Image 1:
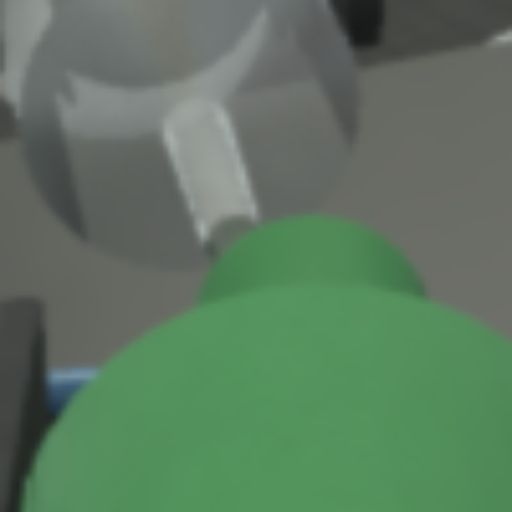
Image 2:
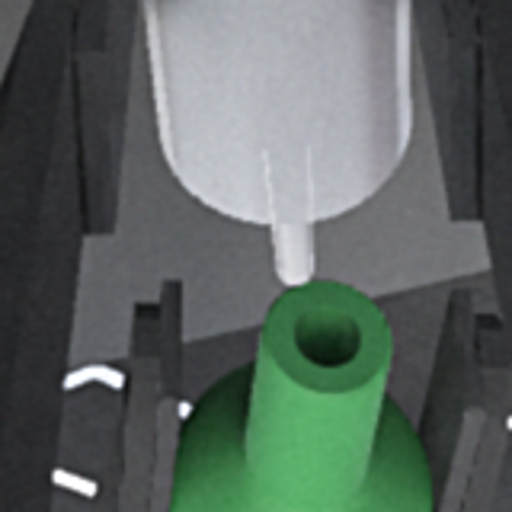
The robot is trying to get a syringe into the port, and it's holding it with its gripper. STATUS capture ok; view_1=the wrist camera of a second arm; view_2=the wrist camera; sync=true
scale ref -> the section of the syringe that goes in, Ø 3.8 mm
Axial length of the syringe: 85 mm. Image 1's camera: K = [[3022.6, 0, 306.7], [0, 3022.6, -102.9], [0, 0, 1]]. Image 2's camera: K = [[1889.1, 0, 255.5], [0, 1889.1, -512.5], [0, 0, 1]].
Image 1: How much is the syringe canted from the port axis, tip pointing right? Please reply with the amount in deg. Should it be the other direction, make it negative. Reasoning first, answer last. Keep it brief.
Tip at (235, 242)
30 mm back along its center line: (171, 54)
If it were straight, that would be at (239, 45)
The difference has a component of 67.8 px left
At about 16.47 px/mm, that's 67.8 / 16.47 = 4.1 mm
Its back end leans asin(4.1 / 30) = 8° that way, so its tip points right
Final answer: 8
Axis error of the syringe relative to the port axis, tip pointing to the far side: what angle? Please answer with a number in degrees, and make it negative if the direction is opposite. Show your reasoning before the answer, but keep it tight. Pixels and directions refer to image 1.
Tip at (235, 242)
30 mm back along its center line: (171, 54)
If it were straight, that would be at (239, 45)
The difference has a component of 6.8 px to the far side
At about 15.51 px/mm, that's 6.8 / 15.51 = 0.4 mm
Its back end leans asin(0.4 / 30) = 1° that way, so its tip points to the near side
Final answer: -1
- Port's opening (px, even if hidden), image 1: (312, 322)
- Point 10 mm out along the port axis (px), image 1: (309, 240)
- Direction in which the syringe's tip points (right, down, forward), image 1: [0.15, 0.27, -0.95]
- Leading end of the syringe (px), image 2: (295, 268)
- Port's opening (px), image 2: (327, 336)
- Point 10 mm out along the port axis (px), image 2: (340, 267)
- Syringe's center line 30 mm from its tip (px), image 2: (279, 26)
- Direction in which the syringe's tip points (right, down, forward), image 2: [0.05, 0.84, 0.54]
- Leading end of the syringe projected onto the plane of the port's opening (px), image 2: (284, 335)
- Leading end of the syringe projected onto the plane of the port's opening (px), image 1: (233, 323)
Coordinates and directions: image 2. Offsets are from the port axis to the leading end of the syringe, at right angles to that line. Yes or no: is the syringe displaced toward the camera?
Yes
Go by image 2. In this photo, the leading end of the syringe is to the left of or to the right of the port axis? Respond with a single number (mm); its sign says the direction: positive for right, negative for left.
-3.7
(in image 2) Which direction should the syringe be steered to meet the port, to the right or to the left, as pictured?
It should be steered to the right.
